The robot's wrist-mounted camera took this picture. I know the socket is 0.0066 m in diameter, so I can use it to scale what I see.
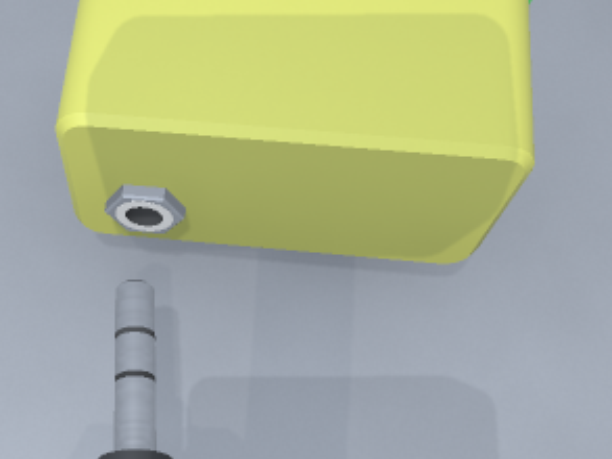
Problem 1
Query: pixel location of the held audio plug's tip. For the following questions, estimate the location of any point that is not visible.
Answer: (134, 285)
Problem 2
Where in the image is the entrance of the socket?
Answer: (144, 216)
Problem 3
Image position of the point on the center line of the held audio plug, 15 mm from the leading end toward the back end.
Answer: (135, 369)
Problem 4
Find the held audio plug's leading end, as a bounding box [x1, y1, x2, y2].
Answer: [121, 279, 148, 292]
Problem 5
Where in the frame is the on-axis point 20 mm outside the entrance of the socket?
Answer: (129, 324)
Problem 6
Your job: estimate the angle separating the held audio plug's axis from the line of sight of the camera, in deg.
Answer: 61°
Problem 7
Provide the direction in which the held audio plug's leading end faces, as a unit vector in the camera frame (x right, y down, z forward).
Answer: [-0.01, -0.91, 0.42]
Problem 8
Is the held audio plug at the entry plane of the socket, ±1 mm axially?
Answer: no
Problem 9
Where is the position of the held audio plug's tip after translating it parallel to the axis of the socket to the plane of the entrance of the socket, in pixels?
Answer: (145, 211)
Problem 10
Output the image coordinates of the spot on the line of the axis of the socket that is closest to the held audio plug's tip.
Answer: (133, 290)
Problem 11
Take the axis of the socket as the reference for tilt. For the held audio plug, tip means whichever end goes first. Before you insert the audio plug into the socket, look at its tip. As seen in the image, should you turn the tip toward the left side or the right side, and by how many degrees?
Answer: The right side, 7 degrees
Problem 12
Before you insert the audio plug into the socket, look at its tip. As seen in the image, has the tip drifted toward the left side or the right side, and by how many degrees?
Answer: The left side, 7 degrees
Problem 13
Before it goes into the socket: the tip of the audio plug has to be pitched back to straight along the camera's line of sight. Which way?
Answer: Toward the lens
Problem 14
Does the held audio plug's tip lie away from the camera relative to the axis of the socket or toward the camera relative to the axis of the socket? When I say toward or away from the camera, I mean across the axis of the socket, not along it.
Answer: toward
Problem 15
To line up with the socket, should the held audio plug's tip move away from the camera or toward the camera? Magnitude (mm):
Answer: away, 2 mm
